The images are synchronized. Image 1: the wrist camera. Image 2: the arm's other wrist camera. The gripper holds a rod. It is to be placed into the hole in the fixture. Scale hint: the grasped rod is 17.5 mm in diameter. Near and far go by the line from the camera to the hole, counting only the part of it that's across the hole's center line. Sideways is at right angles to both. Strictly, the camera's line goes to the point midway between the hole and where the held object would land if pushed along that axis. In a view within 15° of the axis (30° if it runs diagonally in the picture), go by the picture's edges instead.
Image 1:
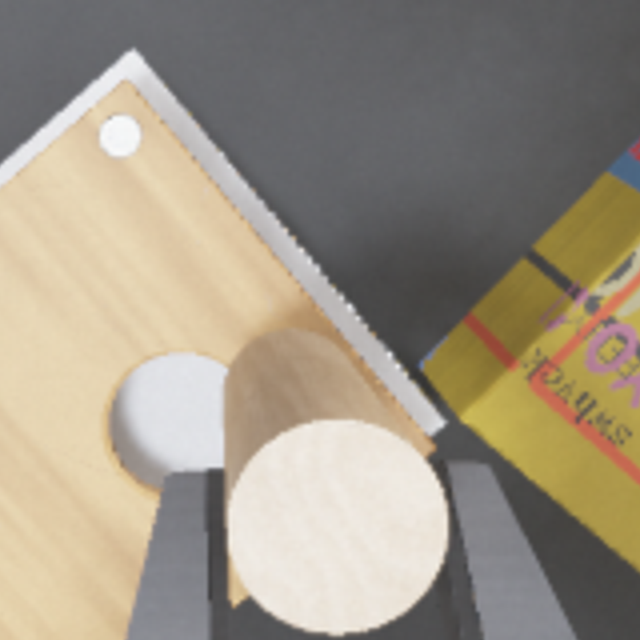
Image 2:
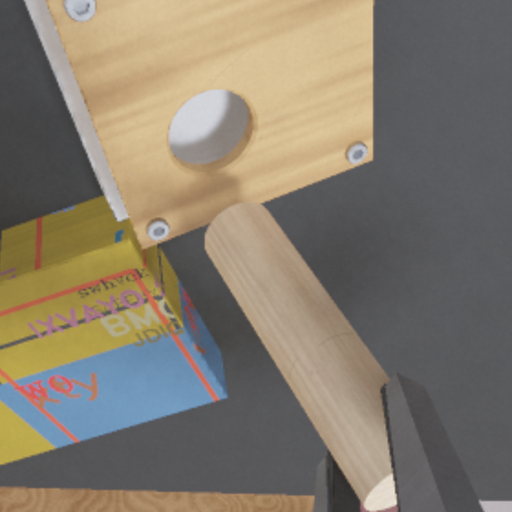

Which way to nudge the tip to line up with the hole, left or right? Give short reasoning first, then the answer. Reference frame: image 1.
Tip at (290, 396), hole at (182, 428)
Gap along the axis ≈ 16.4 mm
Pushed straight in, it lands at (283, 371)
Its miss has a component of 100.5 px right
Scale that way ≈ 7.2 px/mm
Offset = 100.5 / 7.2 = 14.0 mm
Answer: left
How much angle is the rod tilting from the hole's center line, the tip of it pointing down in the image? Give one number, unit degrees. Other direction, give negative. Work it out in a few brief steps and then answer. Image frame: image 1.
Tip at (290, 396)
50 mm back along its center line: (316, 471)
If it were straight, that would be at (319, 506)
The difference has a component of 34.6 px up in the image
At about 10.11 px/mm, that's 34.6 / 10.11 = 3.4 mm
Its rear end leans asin(3.4 / 50) = 4° that way, so its tip points down in the image
Answer: 4
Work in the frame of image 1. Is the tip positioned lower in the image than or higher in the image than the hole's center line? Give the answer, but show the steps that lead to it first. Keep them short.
Tip at (290, 396), hole at (182, 428)
Gap along the axis ≈ 16.4 mm
Pushed straight in, it lands at (283, 371)
Its miss has a component of 58.2 px up in the image
Scale that way ≈ 7.01 px/mm
Offset = 58.2 / 7.01 = 8.3 mm
Answer: higher
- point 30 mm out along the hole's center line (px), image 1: (178, 485)
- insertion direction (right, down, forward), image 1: [0.07, -0.21, 0.97]
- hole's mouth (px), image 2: (213, 134)
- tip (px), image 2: (238, 232)
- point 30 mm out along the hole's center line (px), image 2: (262, 212)
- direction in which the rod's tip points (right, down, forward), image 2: [-0.44, -0.74, 0.51]
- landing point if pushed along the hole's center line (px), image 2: (214, 192)
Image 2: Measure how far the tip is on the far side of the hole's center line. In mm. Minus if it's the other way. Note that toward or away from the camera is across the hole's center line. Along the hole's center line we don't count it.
14.7
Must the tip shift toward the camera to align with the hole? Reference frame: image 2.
yes
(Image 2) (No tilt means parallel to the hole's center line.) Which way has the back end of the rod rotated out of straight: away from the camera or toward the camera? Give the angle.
Away from the camera, 3°
